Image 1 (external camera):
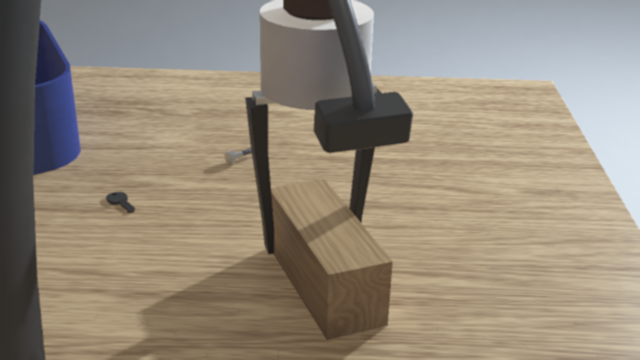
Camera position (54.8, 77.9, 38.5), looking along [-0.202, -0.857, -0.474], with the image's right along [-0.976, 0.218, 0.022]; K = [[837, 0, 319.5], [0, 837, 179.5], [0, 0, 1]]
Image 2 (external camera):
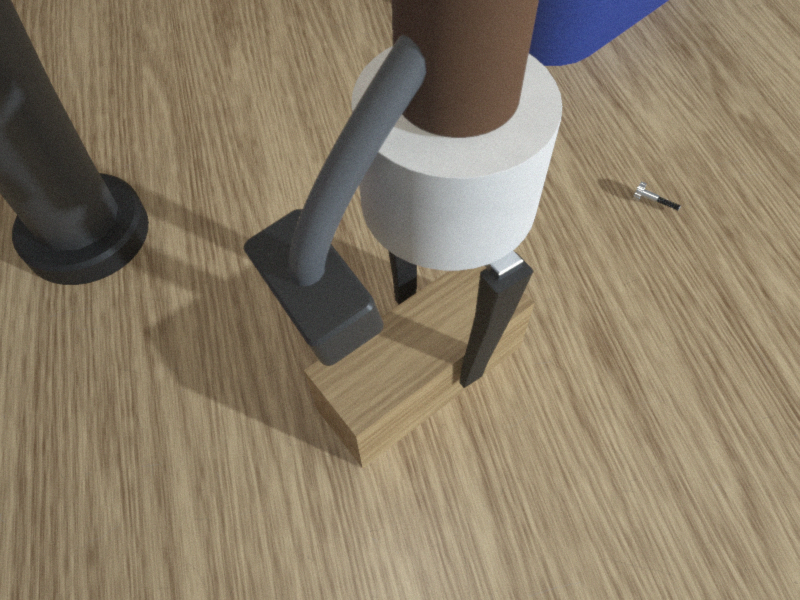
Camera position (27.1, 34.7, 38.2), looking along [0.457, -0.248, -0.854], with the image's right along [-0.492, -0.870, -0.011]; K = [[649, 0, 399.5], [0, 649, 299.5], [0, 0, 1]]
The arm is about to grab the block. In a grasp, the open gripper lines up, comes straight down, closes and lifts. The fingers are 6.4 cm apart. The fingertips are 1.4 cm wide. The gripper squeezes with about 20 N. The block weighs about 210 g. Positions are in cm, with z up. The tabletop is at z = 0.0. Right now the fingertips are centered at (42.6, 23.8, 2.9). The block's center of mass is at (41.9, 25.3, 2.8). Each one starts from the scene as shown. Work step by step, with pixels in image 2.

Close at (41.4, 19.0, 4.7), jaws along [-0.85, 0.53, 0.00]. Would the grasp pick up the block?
Open fingertips: (518, 350) and (513, 259)
Their height above the table: 4.7 cm
Way in: clear.
The fingers overlap it by 1.0 cm from their tips.
They meet a corner or a slope.
That's too steep for friction to hold.
Answer: No

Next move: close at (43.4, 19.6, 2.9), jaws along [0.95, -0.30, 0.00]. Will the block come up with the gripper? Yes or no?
Open fingertips: (473, 257) and (501, 341)
Their height above the table: 2.9 cm
Way in: a finger hits the block at (495, 321).
Answer: No

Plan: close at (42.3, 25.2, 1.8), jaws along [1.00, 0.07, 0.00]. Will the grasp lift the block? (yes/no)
Open fingertips: (391, 321) and (449, 398)
Their height above the table: 1.8 cm
Way in: clear.
The fingers overlap it by 3.8 cm from their tips.
Width at the pads: 4.8 cm
Once gripped, the pads press on it head-on.
Weight: about 210 g
Center of mass: (421, 357), 0.1 cm horizontally from the middle of where it's gripped
The pads can hold that.
Answer: yes

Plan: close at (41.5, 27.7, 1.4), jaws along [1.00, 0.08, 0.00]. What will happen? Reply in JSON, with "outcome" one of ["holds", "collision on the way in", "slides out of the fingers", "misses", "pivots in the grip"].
Open fingertips: (362, 351) and (420, 431)
Their height above the table: 1.4 cm
Way in: clear.
The fingers overlap it by 4.3 cm from their tips.
Width at the pads: 4.8 cm
Once gripped, the pads press on it head-on.
Weight: about 210 g
Center of mass: (421, 357), 2.4 cm horizontally from the middle of where it's gripped
The pads can hold that.
Answer: {"outcome": "holds"}

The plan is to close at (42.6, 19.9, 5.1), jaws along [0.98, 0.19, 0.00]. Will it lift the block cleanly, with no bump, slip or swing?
Open fingertips: (456, 258) and (532, 327)
Their height above the table: 5.1 cm
Way in: clear.
The fingers overlap it by 0.6 cm from their tips.
Width at the pads: 4.8 cm
Once gripped, the pads press on it head-on.
Weight: about 210 g
Center of mass: (421, 357), 5.4 cm horizontally from the middle of where it's gripped
The pads can hold that.
Answer: Yes.

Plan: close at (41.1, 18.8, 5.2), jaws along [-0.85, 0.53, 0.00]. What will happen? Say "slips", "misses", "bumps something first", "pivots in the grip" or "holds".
Open fingertips: (525, 349) and (520, 256)
Their height above the table: 5.2 cm
Way in: clear.
The fingers overlap it by 0.5 cm from their tips.
They meet a corner or a slope.
That's too steep for friction to hold.
Answer: slips
